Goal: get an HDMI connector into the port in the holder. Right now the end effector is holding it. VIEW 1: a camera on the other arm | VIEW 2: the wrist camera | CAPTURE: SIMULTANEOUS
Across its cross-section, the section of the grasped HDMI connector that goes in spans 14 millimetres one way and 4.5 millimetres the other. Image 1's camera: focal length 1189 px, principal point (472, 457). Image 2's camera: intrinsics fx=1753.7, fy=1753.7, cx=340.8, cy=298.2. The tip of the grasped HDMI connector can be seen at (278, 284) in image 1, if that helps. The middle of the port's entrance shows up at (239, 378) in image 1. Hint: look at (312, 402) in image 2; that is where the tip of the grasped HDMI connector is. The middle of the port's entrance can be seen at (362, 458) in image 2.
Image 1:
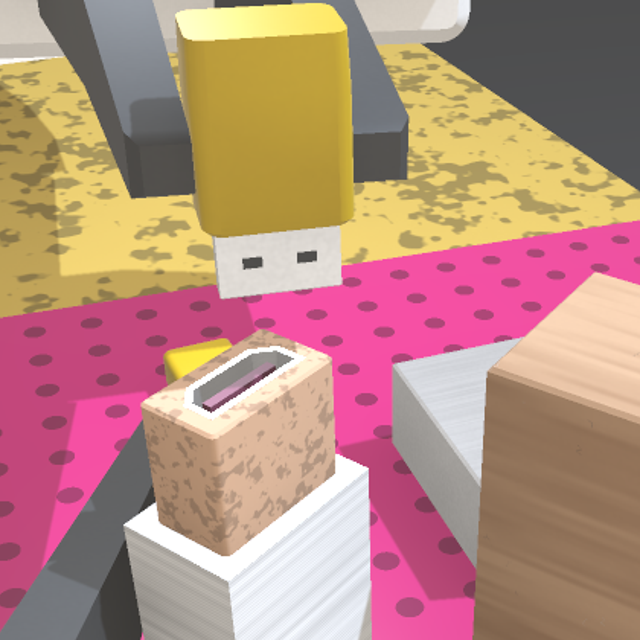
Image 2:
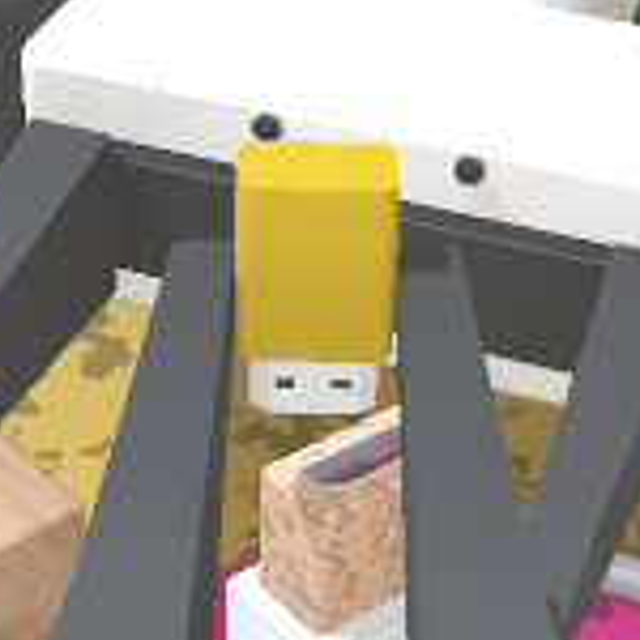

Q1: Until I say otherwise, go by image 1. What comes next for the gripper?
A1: Turn the HDMI connector 39° counterclockwise, as seen from its rear end. Shift the HDMI connector 5.4 mm left and 3.8 mm towards the camera. Then slide it straight in.
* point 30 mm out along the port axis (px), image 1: (215, 134)
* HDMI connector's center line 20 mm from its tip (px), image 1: (267, 117)
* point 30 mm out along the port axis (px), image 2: (371, 236)
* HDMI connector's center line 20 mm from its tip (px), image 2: (316, 249)
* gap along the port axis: 10.1 mm
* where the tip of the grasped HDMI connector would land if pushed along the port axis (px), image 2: (311, 474)
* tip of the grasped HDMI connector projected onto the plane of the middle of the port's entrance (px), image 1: (283, 357)
